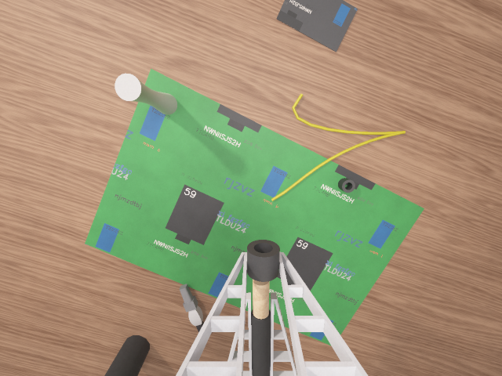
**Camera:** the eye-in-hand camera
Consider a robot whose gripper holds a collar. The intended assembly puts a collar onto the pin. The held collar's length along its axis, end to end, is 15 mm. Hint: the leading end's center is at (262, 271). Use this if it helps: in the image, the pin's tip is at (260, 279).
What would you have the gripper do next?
Move the collar 0.0012 m left and 0.0033 m away from the camera. Then slide it straight on.
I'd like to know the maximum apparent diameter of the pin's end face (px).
17 px
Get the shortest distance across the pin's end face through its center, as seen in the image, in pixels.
11 px
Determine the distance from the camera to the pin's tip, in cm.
15.0 cm
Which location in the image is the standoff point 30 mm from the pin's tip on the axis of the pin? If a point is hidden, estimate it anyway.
(260, 234)
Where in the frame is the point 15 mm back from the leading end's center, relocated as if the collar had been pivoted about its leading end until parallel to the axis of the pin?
(262, 248)
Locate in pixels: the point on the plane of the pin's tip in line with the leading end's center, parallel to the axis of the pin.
(262, 283)
